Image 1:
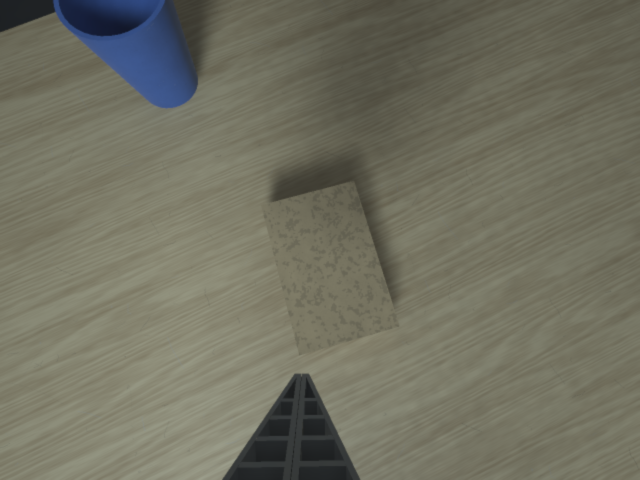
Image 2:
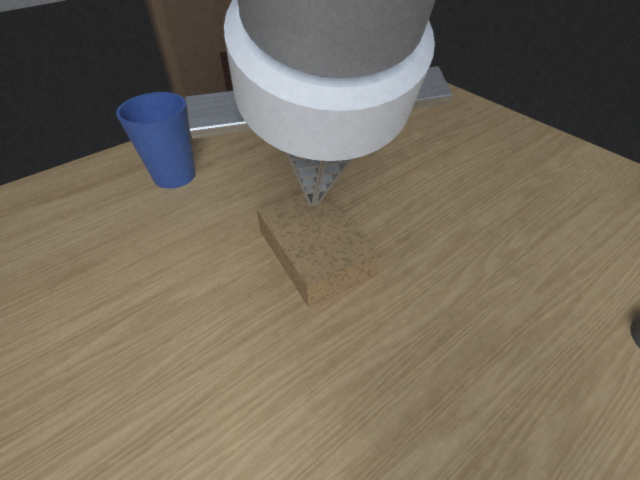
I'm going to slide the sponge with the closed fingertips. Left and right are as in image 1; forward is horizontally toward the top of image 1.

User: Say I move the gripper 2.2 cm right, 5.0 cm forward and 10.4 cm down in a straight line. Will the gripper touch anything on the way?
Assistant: Yes.
